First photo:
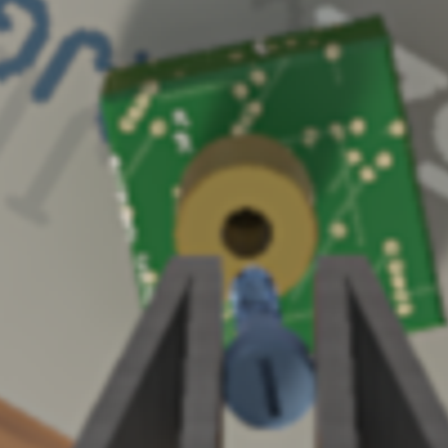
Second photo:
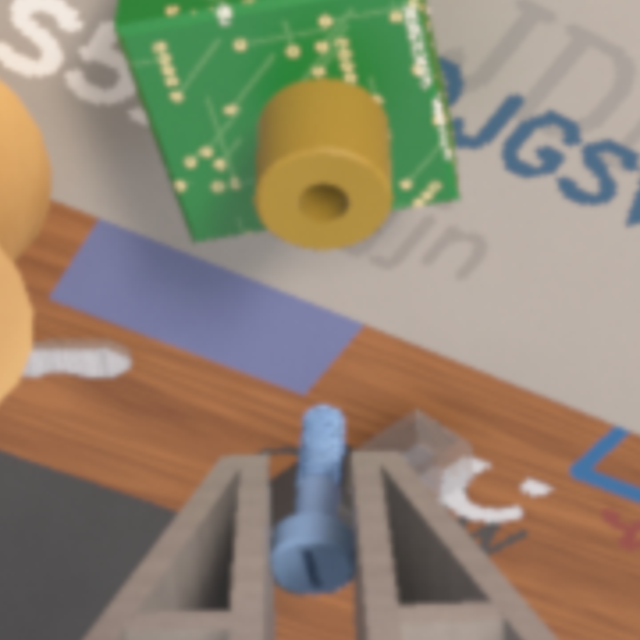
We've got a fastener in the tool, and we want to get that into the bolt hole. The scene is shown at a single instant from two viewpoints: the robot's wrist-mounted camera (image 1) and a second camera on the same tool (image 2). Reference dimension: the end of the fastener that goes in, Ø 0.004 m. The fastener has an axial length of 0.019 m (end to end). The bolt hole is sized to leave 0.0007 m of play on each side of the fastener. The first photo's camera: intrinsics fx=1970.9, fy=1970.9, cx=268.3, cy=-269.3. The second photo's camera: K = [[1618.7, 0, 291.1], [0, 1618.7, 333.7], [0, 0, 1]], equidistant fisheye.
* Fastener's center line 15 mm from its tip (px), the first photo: [266, 365]

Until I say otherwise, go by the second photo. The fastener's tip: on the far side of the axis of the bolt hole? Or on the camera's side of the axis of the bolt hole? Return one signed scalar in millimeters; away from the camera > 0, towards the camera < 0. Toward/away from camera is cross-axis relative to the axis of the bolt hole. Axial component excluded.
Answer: 3.1

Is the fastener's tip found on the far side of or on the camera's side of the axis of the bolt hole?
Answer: Far side
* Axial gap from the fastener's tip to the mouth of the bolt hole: 27.2 mm

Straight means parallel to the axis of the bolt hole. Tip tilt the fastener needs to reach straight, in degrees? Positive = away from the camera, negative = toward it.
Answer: -6°

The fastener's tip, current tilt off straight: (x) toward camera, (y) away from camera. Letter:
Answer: y
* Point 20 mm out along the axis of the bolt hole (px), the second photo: [324, 341]
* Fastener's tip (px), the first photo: [252, 287]
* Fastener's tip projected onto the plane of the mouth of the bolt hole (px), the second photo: [322, 225]
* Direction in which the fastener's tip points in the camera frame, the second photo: [0.07, -0.65, 0.76]
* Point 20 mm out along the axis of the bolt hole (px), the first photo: [249, 296]
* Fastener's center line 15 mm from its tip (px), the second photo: [314, 536]
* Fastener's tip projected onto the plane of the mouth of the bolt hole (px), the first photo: [248, 202]

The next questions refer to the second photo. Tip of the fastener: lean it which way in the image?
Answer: Left

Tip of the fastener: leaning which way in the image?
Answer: Right
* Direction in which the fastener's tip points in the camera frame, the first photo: [-0.08, -0.14, 0.99]
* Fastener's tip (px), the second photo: [323, 419]
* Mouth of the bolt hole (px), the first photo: [246, 233]
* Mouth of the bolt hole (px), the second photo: [323, 203]

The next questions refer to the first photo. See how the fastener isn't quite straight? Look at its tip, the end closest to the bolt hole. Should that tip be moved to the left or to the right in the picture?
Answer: Right

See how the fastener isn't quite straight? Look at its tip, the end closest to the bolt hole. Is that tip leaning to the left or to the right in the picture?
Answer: Left
